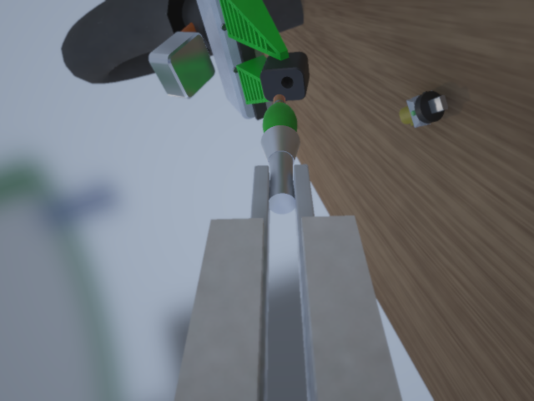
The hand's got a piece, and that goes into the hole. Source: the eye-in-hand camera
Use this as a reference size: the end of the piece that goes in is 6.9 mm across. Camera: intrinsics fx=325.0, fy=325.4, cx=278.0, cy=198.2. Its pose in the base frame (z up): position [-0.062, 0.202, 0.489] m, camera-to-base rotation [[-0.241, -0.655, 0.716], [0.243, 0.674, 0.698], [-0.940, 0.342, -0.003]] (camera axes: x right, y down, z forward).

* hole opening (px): (287, 82)
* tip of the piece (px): (279, 99)
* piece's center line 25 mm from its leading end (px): (279, 121)
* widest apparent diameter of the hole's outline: 13 px
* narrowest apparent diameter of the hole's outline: 12 px
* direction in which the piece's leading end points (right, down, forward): [-0.01, -0.67, 0.74]
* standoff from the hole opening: 25.1 mm
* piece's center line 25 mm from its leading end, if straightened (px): (271, 126)
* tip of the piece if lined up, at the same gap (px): (281, 104)
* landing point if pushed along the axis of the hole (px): (285, 78)

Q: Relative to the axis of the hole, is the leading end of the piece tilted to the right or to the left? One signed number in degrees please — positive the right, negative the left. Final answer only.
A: -8

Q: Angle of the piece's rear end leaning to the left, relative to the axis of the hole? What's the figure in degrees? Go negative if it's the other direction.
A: -8

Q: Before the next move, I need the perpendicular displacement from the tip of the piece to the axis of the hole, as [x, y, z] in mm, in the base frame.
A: [-0.1, 3.1, -0.2]

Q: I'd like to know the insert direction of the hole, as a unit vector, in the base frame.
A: [0.91, 0.00, -0.41]

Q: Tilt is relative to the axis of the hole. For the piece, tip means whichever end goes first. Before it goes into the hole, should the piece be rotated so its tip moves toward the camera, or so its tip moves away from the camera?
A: It should be rotated so its tip moves toward the camera.

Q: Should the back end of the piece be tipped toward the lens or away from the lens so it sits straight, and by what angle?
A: Away from the lens, 9°

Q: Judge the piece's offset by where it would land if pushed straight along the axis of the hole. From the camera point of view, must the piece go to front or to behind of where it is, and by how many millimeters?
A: To behind, 2.6 mm

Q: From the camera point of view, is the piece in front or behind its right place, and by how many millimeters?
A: In front, 2.6 mm

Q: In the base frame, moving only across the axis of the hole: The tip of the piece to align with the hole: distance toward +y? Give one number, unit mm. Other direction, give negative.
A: +3.1

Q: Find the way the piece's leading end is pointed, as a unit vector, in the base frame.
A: [0.97, 0.07, -0.22]
